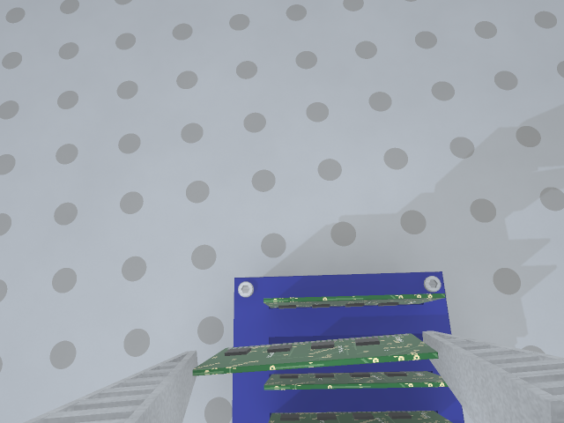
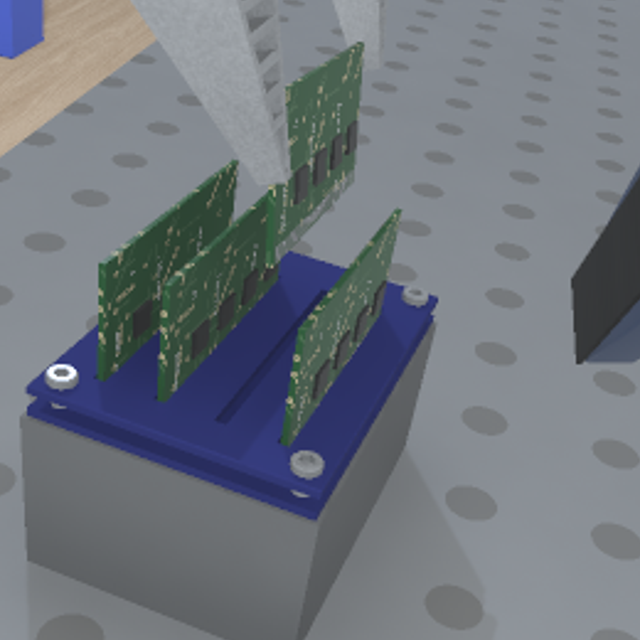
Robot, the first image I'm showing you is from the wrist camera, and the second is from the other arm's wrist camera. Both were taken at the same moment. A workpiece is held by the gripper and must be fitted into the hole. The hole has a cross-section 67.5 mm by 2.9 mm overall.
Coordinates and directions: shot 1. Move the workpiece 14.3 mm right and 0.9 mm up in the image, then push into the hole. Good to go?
Not yet. Tilt the workpiece's rear end 4 degrees right and 7 degrees up in the image, pivoting on its leading end. Twist it 3 degrees clockwise, as seen from its rear end. Then make that move, and push it straight in.
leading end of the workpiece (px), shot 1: x=316, y=343
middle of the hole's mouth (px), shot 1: x=347, y=338
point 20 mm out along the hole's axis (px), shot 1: x=353, y=339
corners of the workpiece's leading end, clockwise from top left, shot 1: x=229, y=347, x=407, y=333, x=408, y=338, x=229, y=352
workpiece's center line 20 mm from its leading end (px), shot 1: x=313, y=354
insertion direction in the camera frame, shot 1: [0.05, 0.30, 0.95]
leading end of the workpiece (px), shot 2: x=314, y=220
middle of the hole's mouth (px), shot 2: x=279, y=349
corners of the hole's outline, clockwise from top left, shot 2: x=321, y=289, x=332, y=292, x=226, y=424, x=213, y=420
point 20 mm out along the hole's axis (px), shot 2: x=289, y=276
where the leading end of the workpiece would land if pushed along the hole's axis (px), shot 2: x=298, y=322
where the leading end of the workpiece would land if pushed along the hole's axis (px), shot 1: x=314, y=340
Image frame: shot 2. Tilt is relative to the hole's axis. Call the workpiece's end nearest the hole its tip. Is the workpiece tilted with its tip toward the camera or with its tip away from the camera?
It's tilted 7° with its tip toward the camera.
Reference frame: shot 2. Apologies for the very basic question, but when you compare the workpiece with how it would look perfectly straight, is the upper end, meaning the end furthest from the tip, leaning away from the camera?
Yes
